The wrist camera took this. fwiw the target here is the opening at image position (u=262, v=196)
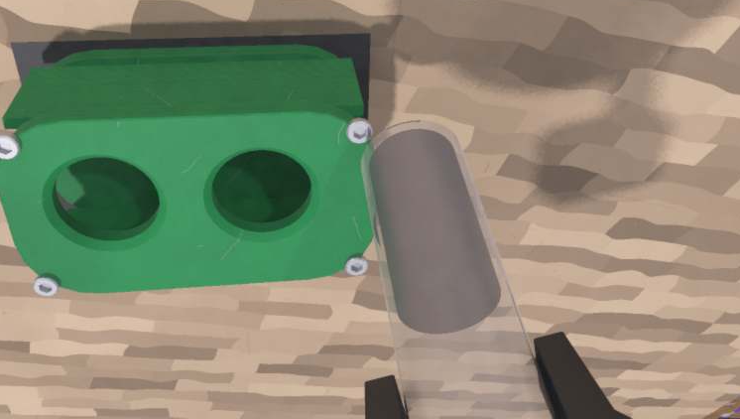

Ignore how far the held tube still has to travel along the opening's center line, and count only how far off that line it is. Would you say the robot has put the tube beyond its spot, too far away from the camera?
No
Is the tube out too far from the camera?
No
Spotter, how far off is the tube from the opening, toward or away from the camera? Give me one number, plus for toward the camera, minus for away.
+11.6 mm
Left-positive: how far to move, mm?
39.1 mm
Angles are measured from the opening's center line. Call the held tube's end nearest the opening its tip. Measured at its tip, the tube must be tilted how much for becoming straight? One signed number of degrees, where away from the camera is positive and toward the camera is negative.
+8°
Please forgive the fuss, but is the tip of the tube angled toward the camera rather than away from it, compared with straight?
Yes
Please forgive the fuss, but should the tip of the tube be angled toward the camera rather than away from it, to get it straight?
No
